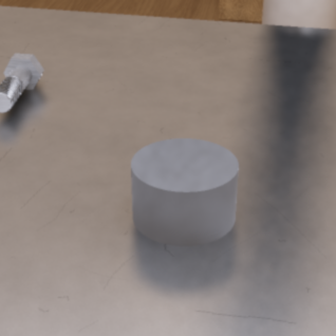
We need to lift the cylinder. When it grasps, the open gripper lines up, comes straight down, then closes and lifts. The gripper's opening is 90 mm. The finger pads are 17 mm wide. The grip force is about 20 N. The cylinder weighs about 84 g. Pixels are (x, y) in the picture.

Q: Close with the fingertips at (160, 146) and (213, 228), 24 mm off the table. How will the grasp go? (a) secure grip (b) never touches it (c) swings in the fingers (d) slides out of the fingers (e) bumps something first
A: a
